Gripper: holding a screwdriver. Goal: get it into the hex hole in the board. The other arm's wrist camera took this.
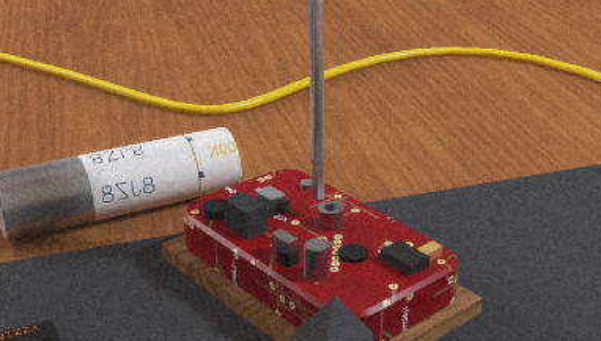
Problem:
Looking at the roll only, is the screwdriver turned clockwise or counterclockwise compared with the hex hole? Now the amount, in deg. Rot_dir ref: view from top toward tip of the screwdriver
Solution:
Can't tell exactly from this view: somewhere between 9° clockwise and 47° counterclockwise. A closer look or another angle would help.

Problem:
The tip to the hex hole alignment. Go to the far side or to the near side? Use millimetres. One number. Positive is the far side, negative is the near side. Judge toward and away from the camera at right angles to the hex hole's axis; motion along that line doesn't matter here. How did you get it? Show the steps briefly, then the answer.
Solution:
Tip at (318,197), hex hole at (330,207)
Gap along the axis ≈ 0.3 mm
Pushed straight in, it lands at (318,198)
Its miss has a component of 8.2 px to the far side
Scale that way ≈ 1.97 px/mm
Offset = 8.2 / 1.97 = 4.2 mm
So: -4.2

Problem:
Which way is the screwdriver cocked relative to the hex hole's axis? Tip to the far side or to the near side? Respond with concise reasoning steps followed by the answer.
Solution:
Tip at (318,197)
30 mm back along its center line: (316,77)
If it were straight, that would be at (318,81)
The difference has a component of 4.2 px to the far side
At about 1.54 px/mm, that's 4.2 / 1.54 = 2.7 mm
Its top leans asin(2.7 / 30) = 5° that way, so its tip points to the near side
So: Near side

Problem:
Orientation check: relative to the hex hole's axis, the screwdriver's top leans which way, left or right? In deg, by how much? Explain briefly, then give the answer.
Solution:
Tip at (318,197)
30 mm back along its center line: (316,77)
If it were straight, that would be at (318,81)
The difference has a component of 1.6 px left
At about 4.39 px/mm, that's 1.6 / 4.39 = 0.4 mm
Its top leans asin(0.4 / 30) = 1° that way, so its tip points right
So: 1° left

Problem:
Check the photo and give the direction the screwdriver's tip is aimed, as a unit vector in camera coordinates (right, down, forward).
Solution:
[0.00, 0.92, 0.39]

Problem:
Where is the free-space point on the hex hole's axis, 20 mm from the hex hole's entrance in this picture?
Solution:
(331,130)

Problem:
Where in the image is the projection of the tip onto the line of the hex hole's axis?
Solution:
(330,206)
